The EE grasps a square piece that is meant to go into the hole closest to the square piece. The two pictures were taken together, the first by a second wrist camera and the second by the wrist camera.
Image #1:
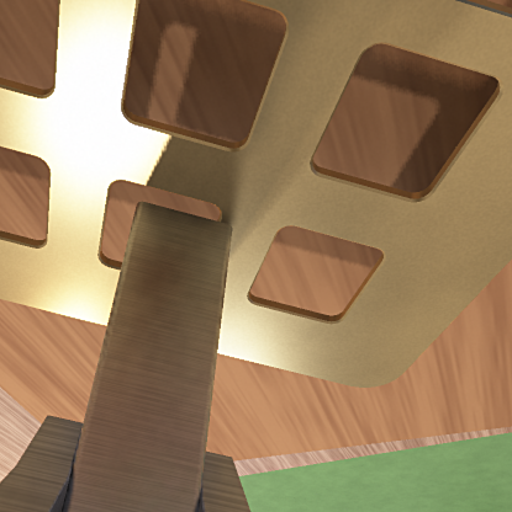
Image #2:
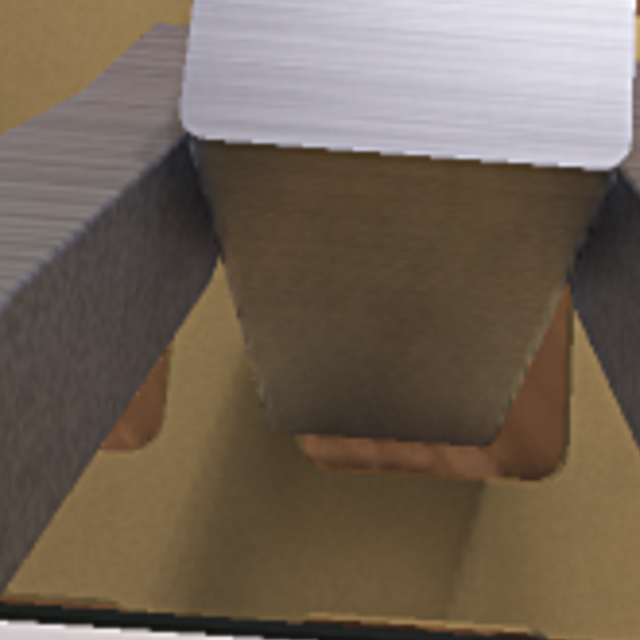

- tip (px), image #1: (175, 250)
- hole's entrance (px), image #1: (156, 237)
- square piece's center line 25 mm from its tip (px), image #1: (163, 313)
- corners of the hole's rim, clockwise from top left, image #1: (111, 177), (223, 208), (194, 288), (98, 263)
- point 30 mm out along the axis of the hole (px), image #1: (139, 313)
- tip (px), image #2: (390, 323)
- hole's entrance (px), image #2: (439, 339)
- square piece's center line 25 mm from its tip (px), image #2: (394, 277)
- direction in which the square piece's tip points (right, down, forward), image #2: [-0.06, 0.40, 0.91]
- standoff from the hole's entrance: 2 mm
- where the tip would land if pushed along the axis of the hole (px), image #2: (390, 325)
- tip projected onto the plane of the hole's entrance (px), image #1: (175, 246)
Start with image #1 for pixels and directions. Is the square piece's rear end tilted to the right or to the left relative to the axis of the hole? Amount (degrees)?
0.4° right
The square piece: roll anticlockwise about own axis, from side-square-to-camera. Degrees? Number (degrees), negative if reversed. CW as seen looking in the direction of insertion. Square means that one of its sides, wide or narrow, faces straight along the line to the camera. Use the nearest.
-4.8
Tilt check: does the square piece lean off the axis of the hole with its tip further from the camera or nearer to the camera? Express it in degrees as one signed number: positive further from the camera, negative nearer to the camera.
-0.4
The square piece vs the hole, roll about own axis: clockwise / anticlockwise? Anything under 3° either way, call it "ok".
ok
